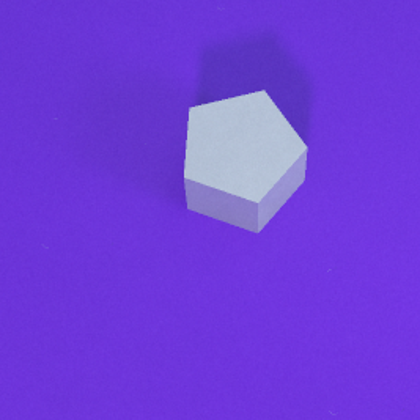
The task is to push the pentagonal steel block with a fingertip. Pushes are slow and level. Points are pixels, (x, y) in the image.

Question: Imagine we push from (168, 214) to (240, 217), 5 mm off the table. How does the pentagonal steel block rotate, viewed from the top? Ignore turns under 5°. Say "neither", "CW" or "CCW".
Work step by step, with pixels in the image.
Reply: In the image, it goes mostly right.
The center of mass is at (241, 161). Projected to the push's height, it's at (241, 174).
The push's line passes below the center of mass.
Pushing right, below the center of mass, turns it counterclockwise.
Answer: CCW
